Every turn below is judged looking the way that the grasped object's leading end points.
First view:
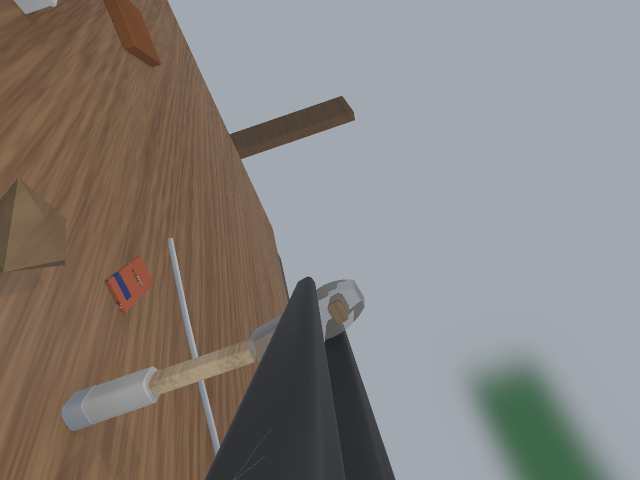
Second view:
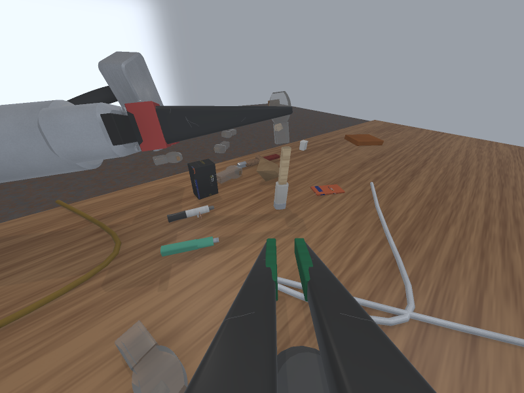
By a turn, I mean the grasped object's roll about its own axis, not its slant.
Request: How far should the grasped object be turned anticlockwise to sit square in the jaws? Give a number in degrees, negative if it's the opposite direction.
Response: 11
